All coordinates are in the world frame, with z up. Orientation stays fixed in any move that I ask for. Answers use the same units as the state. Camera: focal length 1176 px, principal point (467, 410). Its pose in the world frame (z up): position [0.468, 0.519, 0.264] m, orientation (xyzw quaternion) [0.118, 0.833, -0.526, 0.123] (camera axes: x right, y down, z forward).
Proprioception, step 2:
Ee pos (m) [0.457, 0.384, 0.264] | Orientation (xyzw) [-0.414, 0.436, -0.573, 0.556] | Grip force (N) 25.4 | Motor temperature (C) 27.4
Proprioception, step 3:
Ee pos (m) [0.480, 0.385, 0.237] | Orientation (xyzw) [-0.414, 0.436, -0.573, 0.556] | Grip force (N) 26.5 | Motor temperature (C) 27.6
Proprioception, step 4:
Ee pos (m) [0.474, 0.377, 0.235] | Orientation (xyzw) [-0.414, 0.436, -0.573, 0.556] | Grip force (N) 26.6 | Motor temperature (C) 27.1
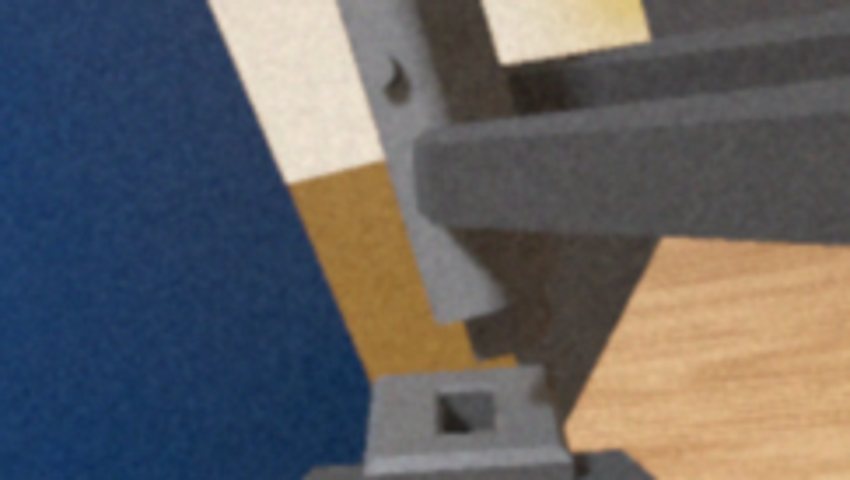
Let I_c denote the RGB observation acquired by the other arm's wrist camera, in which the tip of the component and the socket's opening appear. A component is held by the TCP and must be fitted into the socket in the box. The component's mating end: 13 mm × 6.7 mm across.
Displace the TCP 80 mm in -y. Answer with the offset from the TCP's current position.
[0.000, -0.080, 0.000]
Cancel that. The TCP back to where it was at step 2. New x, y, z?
[0.457, 0.384, 0.264]
